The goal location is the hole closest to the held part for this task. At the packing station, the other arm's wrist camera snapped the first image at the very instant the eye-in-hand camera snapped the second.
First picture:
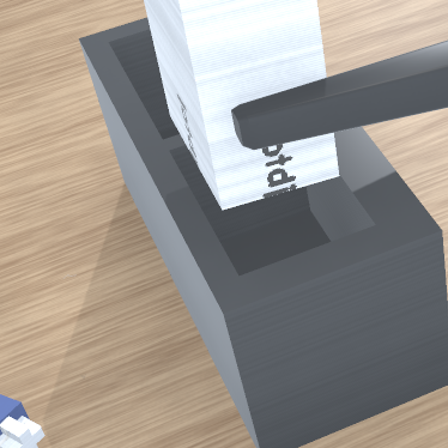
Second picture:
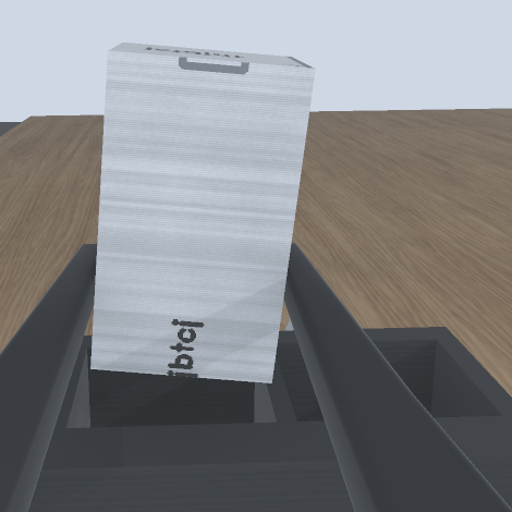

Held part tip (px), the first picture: (250, 144)
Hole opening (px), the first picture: (267, 186)
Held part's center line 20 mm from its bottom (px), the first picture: (235, 60)
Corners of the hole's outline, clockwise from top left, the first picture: (168, 150), (292, 108), (375, 224), (239, 276)
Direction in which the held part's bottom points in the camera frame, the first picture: [0.08, 0.76, 0.64]
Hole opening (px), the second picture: (171, 381)
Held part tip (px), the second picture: (182, 342)
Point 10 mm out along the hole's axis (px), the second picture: (171, 345)
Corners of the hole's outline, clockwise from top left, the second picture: (87, 348), (255, 343), (276, 422), (66, 428)
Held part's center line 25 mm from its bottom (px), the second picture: (190, 252)
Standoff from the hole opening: 10.0 mm
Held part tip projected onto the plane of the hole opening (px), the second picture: (182, 378)
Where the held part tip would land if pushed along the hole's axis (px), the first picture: (258, 180)

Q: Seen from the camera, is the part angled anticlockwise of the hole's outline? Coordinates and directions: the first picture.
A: No

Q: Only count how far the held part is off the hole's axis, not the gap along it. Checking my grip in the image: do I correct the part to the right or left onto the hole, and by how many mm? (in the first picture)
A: Right, 1.7 mm

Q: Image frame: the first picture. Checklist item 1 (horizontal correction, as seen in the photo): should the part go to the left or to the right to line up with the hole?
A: Right

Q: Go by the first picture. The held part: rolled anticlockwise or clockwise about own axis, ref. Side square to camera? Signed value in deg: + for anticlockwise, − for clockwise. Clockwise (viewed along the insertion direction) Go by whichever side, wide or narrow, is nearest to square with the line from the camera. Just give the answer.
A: +11.9

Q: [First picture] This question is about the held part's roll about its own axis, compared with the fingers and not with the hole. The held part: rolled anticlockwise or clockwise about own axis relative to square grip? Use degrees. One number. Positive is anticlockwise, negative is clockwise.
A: -0.1

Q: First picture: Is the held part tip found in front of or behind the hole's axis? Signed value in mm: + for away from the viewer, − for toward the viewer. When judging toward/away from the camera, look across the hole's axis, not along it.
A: +2.4

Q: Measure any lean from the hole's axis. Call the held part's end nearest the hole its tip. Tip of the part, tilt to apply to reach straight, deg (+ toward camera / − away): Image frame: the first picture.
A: -5.8°

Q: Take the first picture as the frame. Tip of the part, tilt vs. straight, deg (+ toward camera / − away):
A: 5.8°

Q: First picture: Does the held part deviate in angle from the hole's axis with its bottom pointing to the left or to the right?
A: Left

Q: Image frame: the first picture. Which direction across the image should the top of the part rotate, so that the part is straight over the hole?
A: Left

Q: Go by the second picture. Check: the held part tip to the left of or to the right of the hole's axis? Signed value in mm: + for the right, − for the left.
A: +2.7

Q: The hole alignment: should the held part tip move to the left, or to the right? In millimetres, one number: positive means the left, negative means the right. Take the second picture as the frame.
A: +2.7
